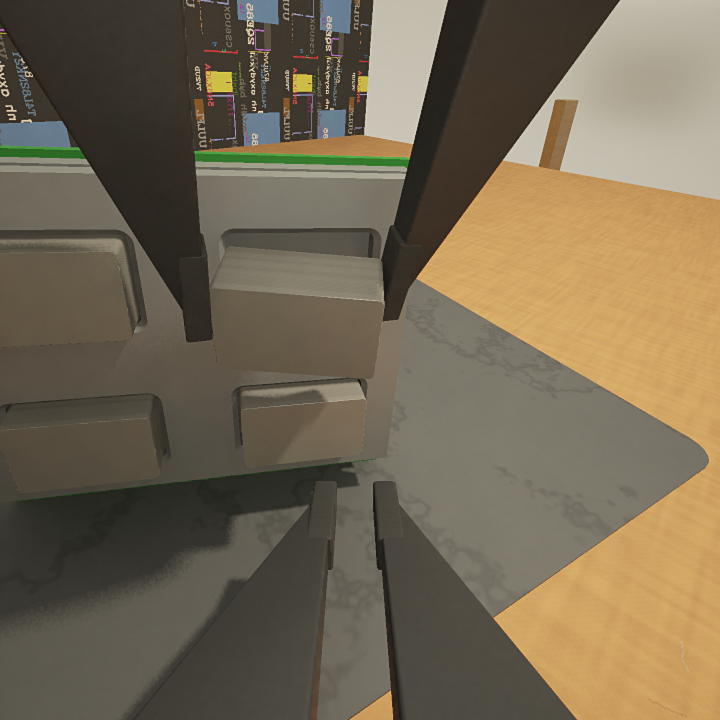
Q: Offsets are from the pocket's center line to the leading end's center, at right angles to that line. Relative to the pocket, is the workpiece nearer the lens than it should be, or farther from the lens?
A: Nearer
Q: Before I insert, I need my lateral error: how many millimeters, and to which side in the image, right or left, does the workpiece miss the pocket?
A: 1 mm, left
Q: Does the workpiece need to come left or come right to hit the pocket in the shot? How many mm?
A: Right, 1 mm
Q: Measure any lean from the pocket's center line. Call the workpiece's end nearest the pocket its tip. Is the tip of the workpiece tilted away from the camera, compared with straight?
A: No
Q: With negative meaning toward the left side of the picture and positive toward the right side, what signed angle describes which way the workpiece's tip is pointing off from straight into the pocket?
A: +15.6°
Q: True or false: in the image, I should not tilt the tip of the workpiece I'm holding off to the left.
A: False
